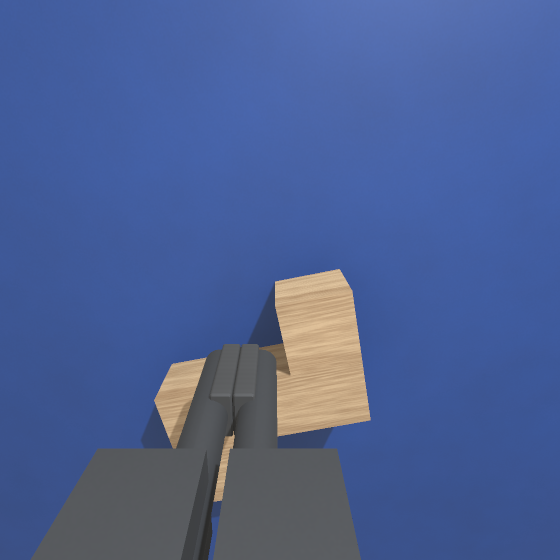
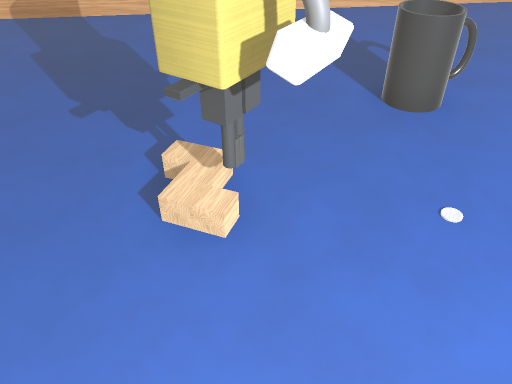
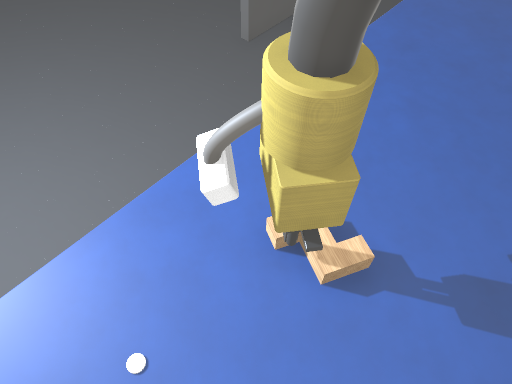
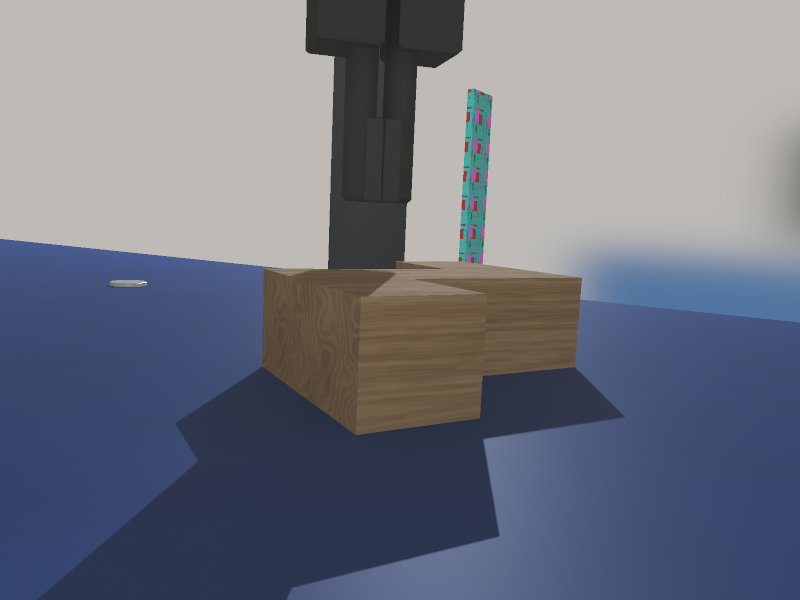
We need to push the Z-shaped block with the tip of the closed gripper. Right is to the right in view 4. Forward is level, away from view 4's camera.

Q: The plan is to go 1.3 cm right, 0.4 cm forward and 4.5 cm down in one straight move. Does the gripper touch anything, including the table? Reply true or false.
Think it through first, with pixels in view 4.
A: Path of the gripper's tip: [376, 202] to [411, 338]
Height above the table: 4.6 cm to 0.1 cm
After 2.2 cm, a finger hits the Z-shaped block at [404, 264].
Answer: true
